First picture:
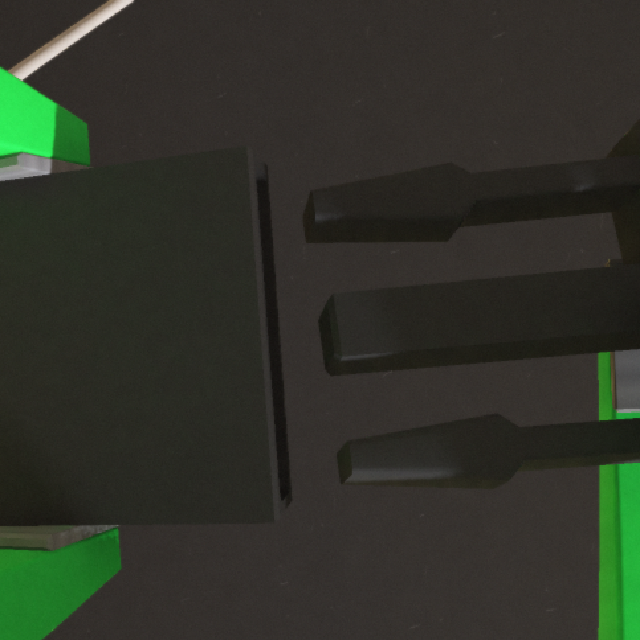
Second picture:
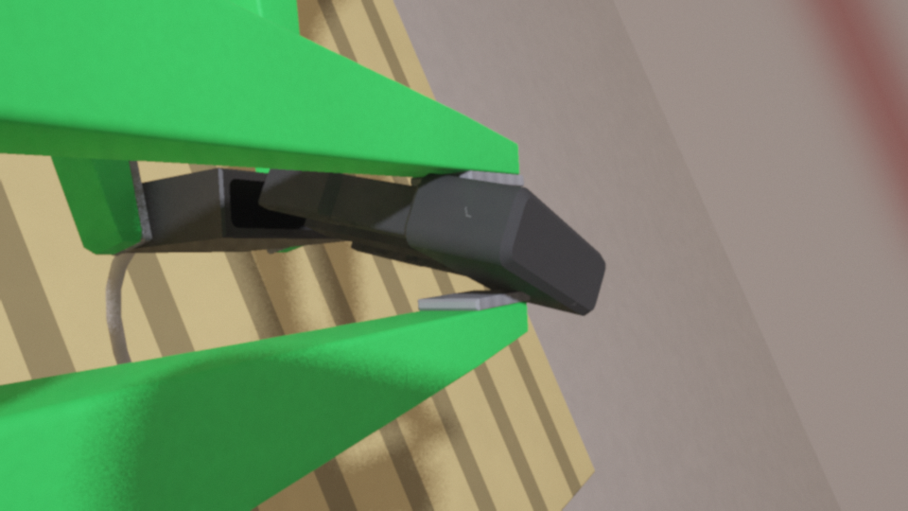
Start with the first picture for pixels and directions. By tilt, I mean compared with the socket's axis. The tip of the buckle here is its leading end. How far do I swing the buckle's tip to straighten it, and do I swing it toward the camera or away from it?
14.5°, away from the camera
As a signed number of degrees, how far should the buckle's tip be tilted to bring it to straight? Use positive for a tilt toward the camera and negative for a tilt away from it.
-14.5°
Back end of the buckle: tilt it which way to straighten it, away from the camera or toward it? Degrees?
Toward the camera, 14.5°
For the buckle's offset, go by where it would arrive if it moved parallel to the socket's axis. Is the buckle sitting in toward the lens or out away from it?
out
